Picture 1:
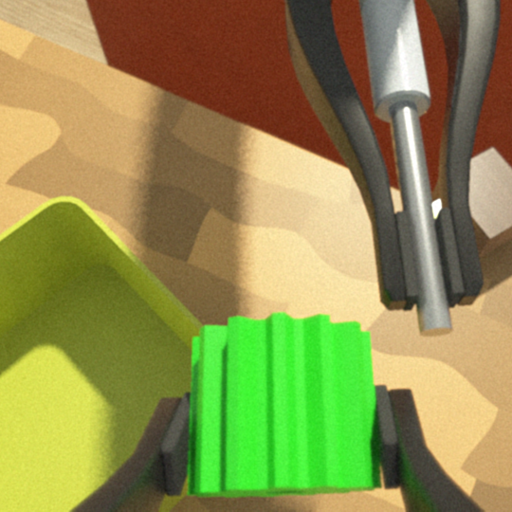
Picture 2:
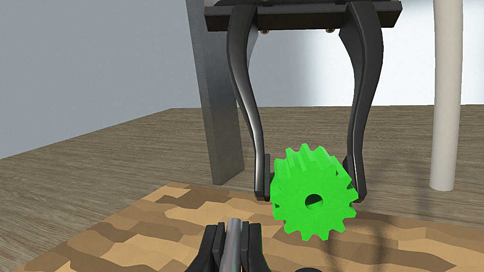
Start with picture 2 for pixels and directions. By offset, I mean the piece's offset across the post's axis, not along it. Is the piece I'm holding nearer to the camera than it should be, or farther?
It's nearer than it should be.
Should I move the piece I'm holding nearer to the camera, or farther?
I should move it farther.
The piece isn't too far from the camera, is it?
No, it isn't.
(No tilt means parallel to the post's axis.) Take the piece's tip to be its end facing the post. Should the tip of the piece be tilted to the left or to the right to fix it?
The tip should be tilted to the right.
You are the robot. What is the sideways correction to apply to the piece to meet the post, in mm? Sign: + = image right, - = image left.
-28 mm
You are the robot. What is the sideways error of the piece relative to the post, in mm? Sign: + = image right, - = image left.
+28 mm
